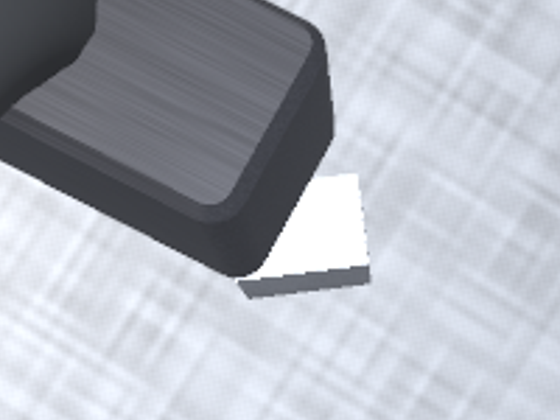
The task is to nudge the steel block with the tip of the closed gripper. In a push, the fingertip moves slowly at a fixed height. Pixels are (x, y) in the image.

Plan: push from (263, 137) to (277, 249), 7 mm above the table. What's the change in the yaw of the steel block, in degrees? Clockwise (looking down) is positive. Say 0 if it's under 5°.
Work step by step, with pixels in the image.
In the image, it goes mostly down.
The center of mass is at (300, 238). Projected to the push's height, it's at (302, 244).
The push's line passes left of the center of mass.
Pushing down, left of the center of mass, turns it counterclockwise.
Answer: -58
